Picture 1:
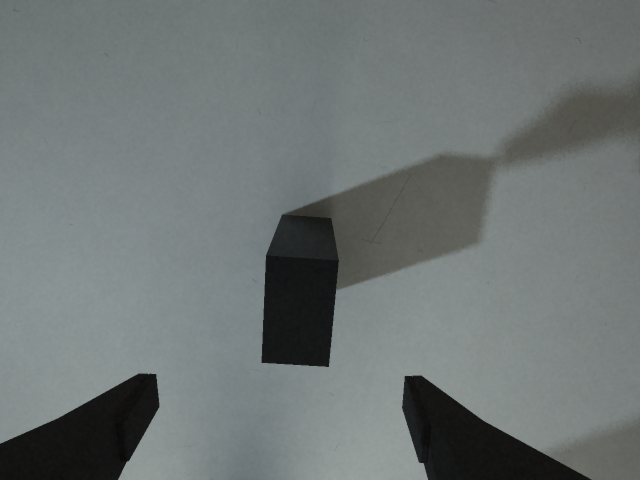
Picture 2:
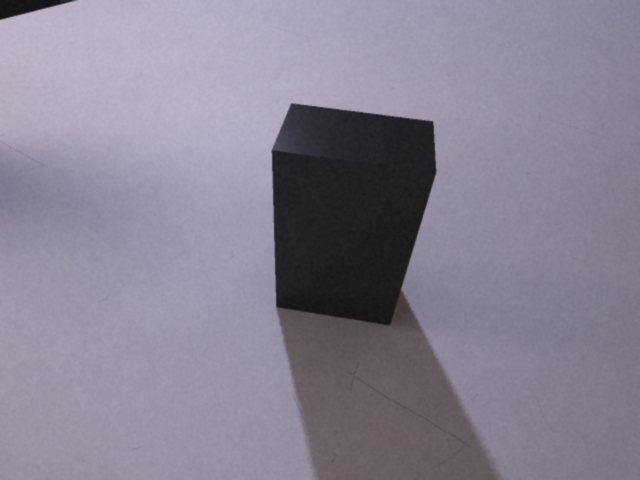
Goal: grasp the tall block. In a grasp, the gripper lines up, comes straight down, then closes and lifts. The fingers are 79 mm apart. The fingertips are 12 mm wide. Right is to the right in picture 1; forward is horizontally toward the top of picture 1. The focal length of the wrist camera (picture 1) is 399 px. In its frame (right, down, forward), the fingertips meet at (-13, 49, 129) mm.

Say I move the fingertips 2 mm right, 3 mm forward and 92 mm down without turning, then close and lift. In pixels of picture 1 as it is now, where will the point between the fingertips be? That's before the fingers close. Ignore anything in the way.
(299, 279)

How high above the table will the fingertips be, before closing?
51 mm

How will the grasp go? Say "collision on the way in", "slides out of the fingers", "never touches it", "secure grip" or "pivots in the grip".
secure grip
